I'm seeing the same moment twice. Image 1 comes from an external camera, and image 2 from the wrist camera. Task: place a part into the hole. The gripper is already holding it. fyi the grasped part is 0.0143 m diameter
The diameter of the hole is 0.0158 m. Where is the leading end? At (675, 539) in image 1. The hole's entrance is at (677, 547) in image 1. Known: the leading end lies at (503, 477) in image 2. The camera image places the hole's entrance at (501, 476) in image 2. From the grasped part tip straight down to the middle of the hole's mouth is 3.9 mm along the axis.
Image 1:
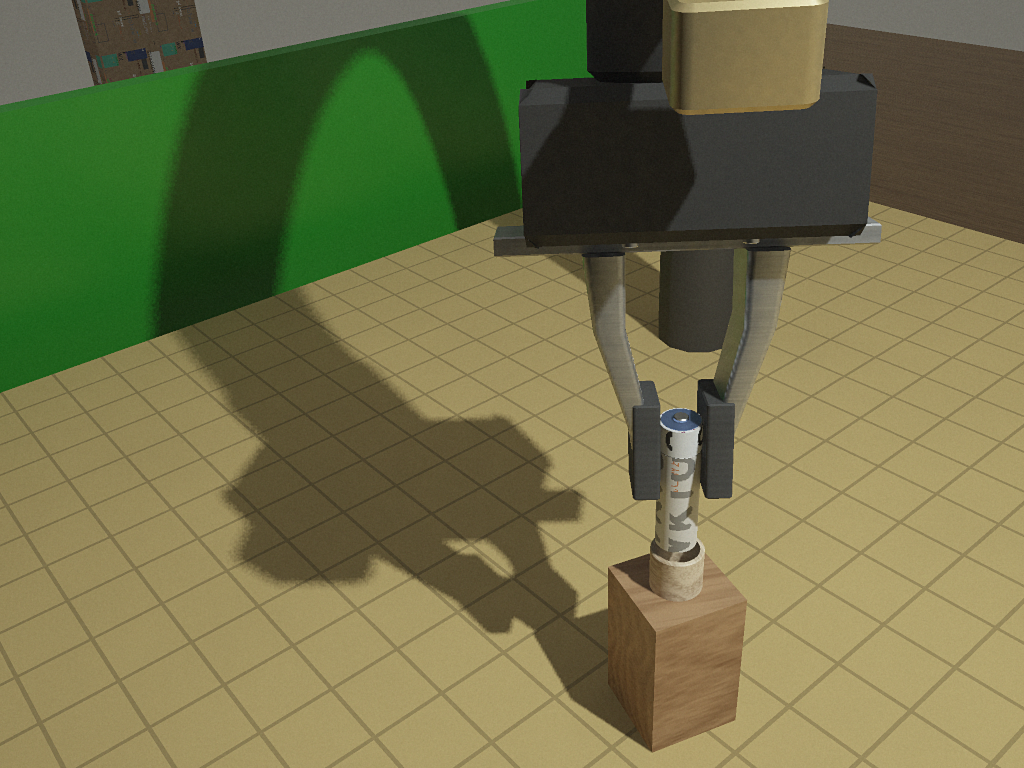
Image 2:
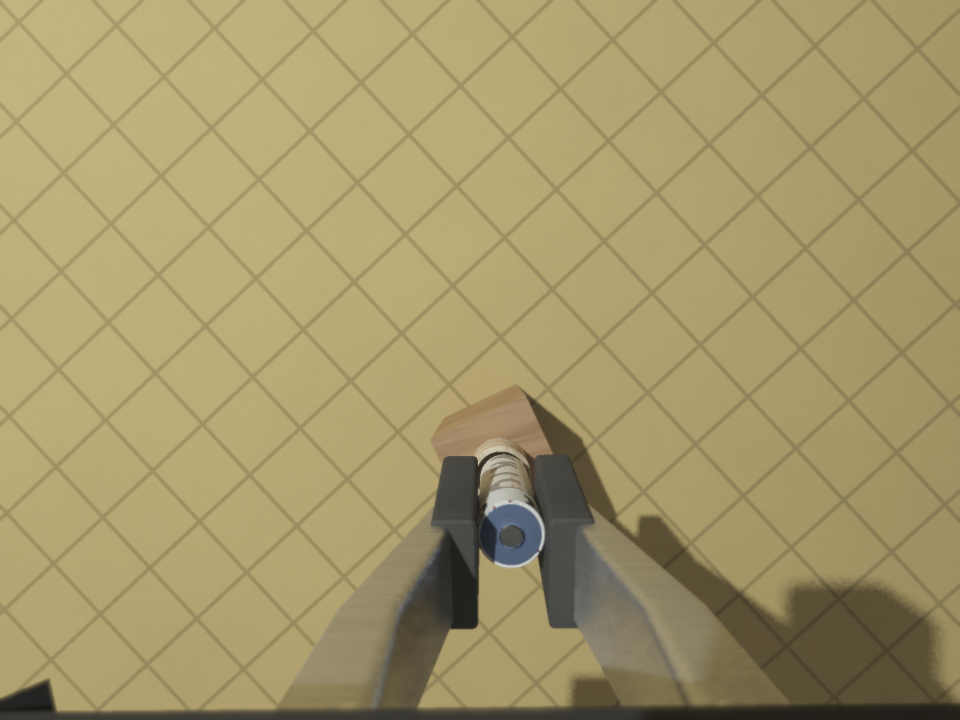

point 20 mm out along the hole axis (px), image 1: (679, 502)
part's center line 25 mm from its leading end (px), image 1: (678, 482)
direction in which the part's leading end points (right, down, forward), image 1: [0.05, 0.85, 0.52]
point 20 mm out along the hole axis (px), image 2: (502, 493)
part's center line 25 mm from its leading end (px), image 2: (506, 501)
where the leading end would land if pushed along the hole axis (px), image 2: (503, 475)
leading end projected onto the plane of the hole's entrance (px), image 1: (675, 548)

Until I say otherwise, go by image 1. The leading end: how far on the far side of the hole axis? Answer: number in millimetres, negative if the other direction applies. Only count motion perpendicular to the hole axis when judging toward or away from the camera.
-1

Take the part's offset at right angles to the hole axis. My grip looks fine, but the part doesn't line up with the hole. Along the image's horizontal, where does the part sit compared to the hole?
To the left of it.

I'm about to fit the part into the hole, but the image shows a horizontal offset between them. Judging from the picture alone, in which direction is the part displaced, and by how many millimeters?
Left, 1 mm.

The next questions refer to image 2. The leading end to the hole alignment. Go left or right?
left
